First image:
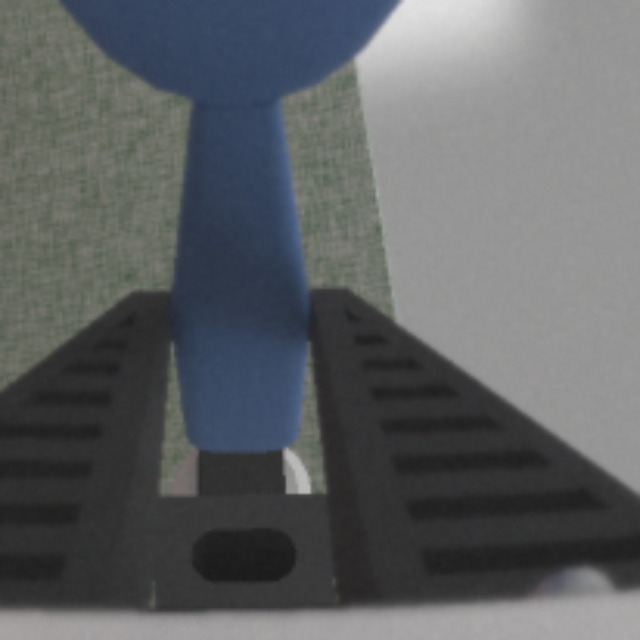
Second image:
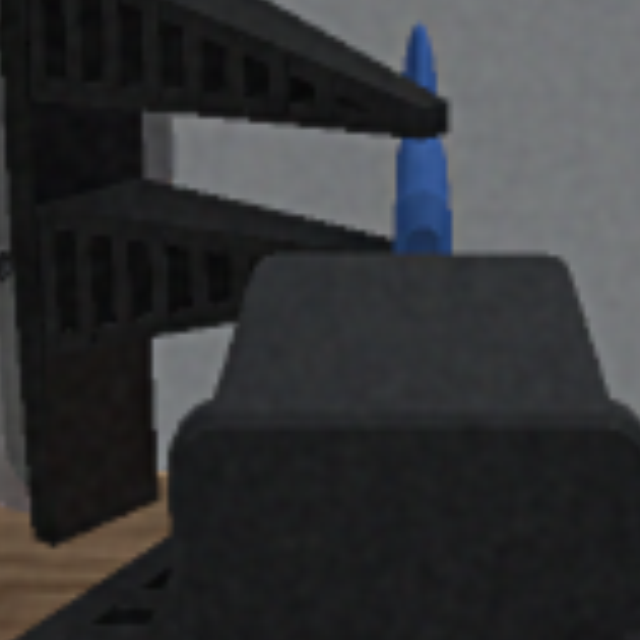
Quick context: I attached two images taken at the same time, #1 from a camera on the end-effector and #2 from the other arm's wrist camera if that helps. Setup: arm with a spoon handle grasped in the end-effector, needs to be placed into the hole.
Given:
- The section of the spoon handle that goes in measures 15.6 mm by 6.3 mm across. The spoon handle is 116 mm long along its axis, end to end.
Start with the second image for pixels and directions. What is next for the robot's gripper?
It's lined up and straight, so guide it straight in.

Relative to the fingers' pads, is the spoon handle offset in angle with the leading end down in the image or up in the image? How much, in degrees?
0°
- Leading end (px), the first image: [242, 439]
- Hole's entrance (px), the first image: [243, 555]
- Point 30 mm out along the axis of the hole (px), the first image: [243, 507]
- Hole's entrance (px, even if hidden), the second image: [411, 463]
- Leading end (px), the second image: [423, 269]
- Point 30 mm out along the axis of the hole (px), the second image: [411, 346]
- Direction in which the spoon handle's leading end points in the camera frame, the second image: [0.00, 0.34, -0.94]
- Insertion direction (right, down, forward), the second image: [0.00, 0.34, -0.94]
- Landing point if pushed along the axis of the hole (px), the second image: [427, 463]
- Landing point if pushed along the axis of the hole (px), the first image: [243, 549]
